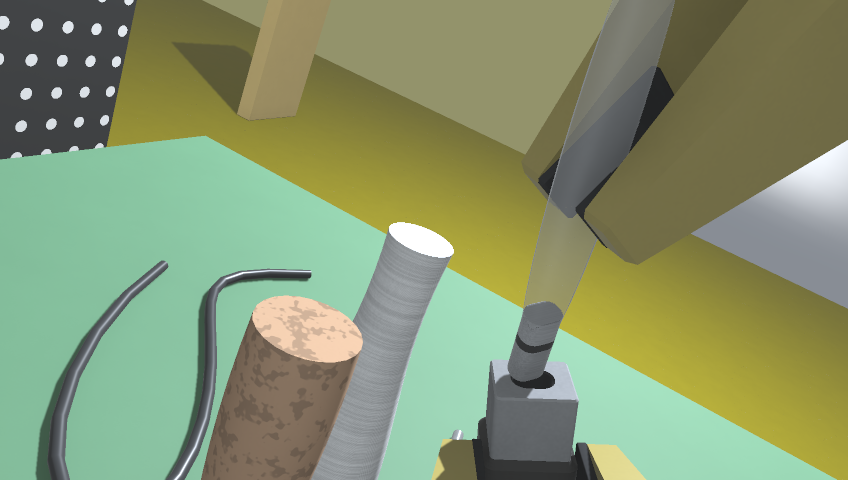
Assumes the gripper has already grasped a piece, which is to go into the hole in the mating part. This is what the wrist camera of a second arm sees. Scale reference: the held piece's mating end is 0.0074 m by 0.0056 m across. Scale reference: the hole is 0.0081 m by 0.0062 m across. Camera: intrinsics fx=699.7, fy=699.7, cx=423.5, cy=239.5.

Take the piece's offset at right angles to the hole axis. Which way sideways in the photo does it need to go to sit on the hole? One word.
right
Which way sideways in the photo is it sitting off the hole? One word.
left
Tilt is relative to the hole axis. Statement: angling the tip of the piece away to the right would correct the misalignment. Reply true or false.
true
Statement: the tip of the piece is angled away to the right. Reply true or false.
false
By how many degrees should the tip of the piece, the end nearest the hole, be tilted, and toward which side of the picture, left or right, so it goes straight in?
8° to the right
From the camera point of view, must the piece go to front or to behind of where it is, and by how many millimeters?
To front, 1 mm
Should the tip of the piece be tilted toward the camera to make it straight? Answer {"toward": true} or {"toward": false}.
{"toward": true}
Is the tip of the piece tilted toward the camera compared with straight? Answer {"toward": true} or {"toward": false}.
{"toward": false}
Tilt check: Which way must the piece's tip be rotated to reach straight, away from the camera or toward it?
The tip must be rotated 16° toward the camera.
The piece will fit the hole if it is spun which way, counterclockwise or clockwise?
clockwise
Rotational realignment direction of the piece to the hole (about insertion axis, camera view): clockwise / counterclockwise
clockwise
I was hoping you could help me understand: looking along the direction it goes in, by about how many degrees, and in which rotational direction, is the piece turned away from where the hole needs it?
25° counterclockwise
